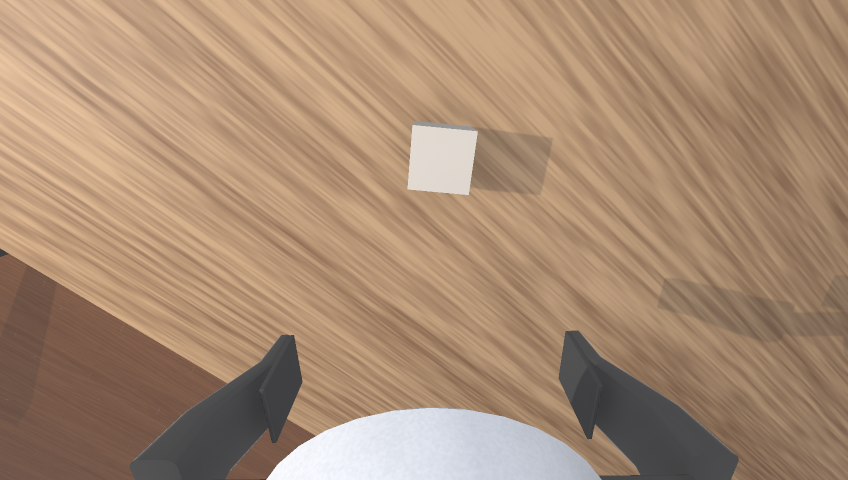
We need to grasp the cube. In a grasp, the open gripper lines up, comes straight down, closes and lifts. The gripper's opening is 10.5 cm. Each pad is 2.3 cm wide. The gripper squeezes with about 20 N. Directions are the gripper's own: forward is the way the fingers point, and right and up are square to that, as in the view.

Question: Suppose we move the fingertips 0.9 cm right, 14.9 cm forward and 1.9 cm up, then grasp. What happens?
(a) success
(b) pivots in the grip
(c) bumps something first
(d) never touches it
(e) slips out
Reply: d

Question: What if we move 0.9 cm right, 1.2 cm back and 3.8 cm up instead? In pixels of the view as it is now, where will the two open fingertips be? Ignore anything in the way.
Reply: (296, 289) and (616, 284)

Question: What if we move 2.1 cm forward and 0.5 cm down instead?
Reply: (315, 336) and (544, 333)

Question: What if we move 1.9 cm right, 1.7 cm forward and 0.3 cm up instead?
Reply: (352, 326) and (592, 323)

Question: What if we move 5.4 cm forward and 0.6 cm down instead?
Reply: (332, 301) and (525, 297)

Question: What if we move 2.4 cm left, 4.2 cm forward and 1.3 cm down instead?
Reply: (283, 326) and (484, 323)

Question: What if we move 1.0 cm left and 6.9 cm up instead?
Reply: (239, 189) and (557, 183)

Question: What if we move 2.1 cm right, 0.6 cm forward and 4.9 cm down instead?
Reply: (363, 435) and (590, 433)
